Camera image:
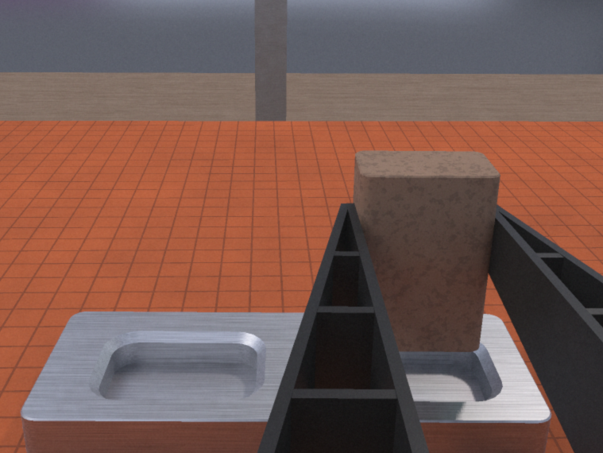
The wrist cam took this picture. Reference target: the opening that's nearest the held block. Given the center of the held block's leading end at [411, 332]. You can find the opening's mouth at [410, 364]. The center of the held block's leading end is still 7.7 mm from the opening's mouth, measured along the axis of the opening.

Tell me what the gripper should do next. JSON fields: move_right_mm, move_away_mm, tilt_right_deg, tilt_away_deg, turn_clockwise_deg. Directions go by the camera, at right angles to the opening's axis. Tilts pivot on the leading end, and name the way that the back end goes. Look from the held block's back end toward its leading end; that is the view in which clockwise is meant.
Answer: {"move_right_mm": 0.4, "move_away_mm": -1.2, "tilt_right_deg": 0, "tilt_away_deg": 0, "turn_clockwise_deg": 0}
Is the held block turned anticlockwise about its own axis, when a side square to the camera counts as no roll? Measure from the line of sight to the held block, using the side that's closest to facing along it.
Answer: Yes
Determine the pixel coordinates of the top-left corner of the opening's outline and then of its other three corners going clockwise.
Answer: [331, 336], [473, 337], [499, 396], [338, 395]
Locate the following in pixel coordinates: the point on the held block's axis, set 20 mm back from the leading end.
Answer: [417, 252]
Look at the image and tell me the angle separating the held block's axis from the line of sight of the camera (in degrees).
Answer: 58.6 degrees
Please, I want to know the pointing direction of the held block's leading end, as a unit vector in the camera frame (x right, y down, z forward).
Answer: [-0.01, 0.93, 0.37]
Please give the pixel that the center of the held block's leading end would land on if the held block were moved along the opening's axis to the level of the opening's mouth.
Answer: [408, 361]
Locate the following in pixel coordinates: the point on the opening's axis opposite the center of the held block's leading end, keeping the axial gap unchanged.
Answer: [412, 335]
